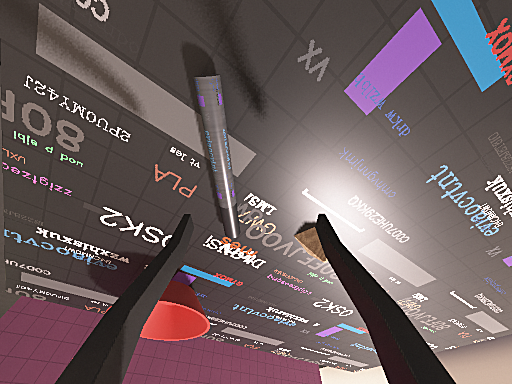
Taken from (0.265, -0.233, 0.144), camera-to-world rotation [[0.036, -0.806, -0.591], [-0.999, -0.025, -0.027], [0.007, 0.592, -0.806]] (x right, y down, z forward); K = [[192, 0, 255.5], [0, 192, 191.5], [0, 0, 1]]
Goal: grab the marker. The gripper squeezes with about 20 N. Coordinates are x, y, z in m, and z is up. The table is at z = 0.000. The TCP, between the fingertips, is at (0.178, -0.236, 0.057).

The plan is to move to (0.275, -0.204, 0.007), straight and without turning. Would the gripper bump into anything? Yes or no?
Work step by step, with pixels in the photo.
Path of the gripper's tip: (254, 220) to (201, 26)
Height above the table: 0.057 m to 0.007 m
Nothing is in the way.
Answer: No

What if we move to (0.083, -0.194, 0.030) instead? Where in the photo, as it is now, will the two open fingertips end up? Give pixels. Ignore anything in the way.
(173, 267) and (249, 266)

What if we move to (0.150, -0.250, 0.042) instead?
(220, 233) and (321, 232)

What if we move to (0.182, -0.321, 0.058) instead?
(326, 221) and (451, 220)

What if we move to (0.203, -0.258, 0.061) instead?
(224, 194) and (369, 193)
